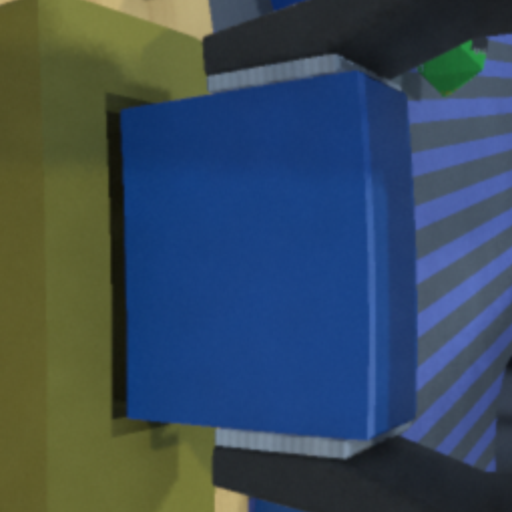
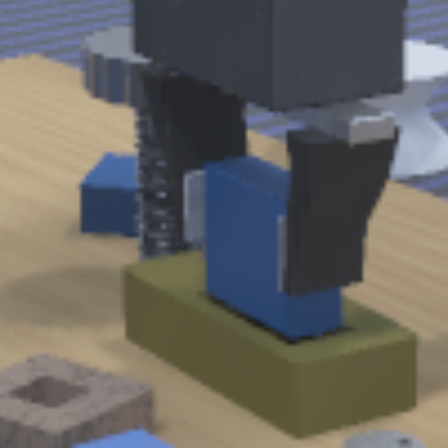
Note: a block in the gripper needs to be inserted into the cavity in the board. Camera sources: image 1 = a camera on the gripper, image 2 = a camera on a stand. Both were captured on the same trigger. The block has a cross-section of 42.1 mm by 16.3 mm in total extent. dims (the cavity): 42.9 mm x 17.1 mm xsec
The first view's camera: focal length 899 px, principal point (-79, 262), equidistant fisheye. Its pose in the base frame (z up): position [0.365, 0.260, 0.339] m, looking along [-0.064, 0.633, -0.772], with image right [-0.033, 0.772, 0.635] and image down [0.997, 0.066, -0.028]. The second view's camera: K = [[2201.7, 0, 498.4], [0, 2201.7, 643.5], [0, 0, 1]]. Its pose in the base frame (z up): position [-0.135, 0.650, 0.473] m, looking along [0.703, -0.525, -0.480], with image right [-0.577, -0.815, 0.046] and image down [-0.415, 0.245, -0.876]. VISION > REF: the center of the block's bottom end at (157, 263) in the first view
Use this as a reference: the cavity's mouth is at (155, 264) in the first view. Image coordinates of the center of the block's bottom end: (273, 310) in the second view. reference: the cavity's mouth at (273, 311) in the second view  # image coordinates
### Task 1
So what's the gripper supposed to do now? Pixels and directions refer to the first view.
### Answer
It's lined up and straight, so guide it straight in.
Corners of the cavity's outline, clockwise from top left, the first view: (114, 107), (183, 122), (189, 406), (120, 421)
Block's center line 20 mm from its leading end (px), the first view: (279, 259)
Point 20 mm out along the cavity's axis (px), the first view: (278, 260)
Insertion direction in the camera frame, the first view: [-0.64, 0.03, 0.77]
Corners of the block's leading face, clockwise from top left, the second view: (208, 293), (254, 283), (340, 328), (292, 339)
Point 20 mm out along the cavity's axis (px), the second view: (272, 239)
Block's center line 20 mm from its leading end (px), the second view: (273, 239)
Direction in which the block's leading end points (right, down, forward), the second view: [-0.05, 0.88, 0.48]
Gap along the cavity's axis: 0.2 mm
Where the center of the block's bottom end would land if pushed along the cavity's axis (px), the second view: (273, 311)
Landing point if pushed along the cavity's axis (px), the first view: (156, 263)
